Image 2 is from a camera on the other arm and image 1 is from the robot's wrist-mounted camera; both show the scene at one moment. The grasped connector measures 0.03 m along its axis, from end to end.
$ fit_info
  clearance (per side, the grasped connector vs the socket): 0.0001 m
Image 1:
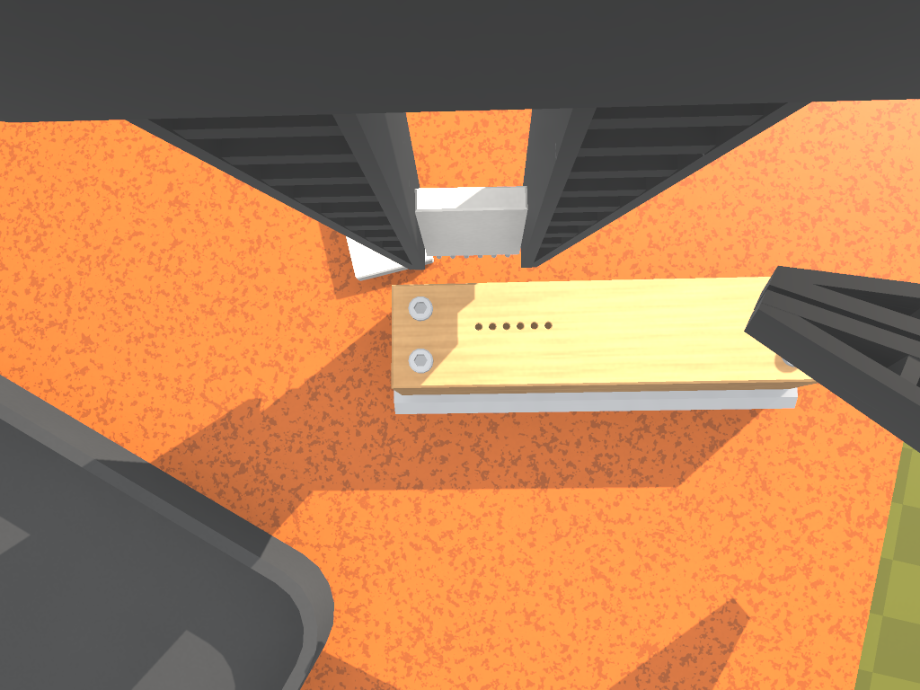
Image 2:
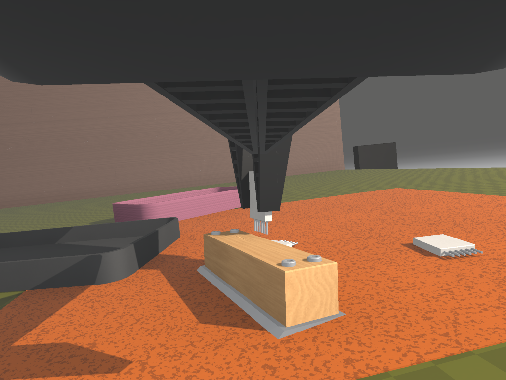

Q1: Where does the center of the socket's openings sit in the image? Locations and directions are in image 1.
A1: (513, 326)
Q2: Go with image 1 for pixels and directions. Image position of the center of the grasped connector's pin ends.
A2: (473, 255)
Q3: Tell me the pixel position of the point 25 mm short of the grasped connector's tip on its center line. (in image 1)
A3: (471, 209)
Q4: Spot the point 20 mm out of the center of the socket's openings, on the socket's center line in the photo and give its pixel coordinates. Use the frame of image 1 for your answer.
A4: (517, 303)
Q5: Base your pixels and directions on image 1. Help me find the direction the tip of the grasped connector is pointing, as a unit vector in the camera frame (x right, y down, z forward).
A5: [0.03, 0.15, 0.99]
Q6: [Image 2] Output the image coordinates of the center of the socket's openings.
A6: (241, 237)
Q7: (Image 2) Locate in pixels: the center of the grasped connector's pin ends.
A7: (260, 232)
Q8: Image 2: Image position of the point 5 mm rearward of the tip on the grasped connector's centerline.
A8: (260, 221)
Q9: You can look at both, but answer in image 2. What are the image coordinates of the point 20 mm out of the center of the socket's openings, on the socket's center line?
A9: (240, 193)
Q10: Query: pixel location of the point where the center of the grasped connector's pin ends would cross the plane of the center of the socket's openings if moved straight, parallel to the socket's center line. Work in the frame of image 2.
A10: (260, 232)
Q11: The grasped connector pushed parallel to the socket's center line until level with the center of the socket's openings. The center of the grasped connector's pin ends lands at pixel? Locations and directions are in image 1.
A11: (473, 256)
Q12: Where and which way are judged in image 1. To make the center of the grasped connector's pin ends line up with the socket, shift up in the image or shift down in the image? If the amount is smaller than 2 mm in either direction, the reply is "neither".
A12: Down
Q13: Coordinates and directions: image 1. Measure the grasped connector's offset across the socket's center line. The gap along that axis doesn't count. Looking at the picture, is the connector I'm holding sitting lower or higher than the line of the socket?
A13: higher
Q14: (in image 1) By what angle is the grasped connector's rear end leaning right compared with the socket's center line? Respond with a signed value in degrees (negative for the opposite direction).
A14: 1
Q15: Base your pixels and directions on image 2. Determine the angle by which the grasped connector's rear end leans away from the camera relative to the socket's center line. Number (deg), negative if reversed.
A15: 0
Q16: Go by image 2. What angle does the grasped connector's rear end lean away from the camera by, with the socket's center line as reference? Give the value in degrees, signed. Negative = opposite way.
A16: 0
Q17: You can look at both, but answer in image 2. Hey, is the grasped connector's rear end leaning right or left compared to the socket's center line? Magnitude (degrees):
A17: 0°
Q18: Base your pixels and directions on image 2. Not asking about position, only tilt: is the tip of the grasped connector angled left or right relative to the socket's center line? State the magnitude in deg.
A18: 0°
